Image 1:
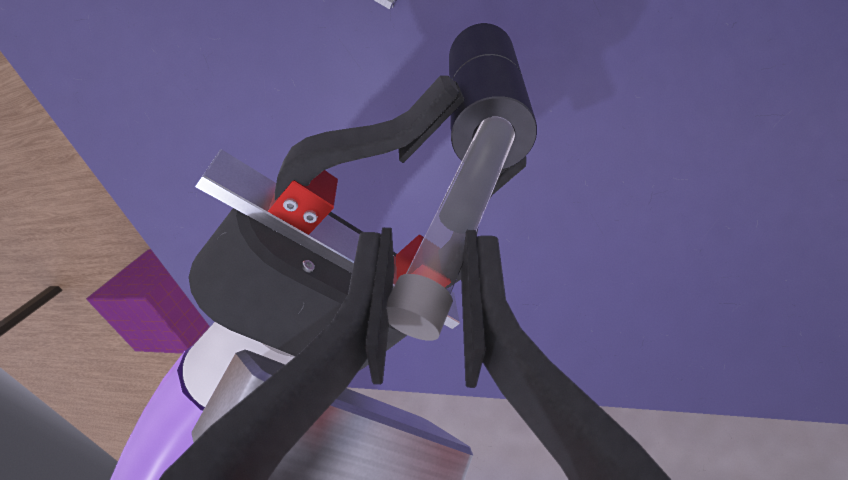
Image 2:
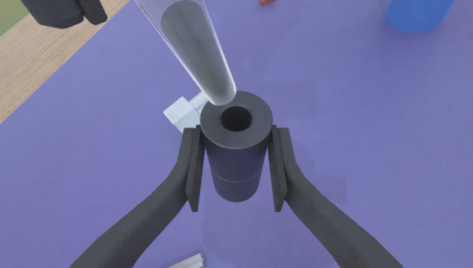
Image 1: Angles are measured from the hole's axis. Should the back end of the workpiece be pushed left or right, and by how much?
Right, 22°
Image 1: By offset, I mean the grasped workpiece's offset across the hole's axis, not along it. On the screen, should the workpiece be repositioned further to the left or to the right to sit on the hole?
It should be repositioned further to the left.
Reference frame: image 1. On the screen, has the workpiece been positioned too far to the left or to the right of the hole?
It has been positioned too far to the right.
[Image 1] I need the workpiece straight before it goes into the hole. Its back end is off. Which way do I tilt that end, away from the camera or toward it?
Toward the camera.
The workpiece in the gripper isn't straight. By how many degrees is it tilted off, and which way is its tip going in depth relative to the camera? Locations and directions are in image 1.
2°, tip toward the camera
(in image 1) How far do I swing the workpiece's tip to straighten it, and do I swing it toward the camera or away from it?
2°, away from the camera
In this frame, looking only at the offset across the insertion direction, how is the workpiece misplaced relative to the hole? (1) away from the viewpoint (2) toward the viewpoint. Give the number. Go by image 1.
2
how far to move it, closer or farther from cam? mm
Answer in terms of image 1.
farther, 7.0 mm
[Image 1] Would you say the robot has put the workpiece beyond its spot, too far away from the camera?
No
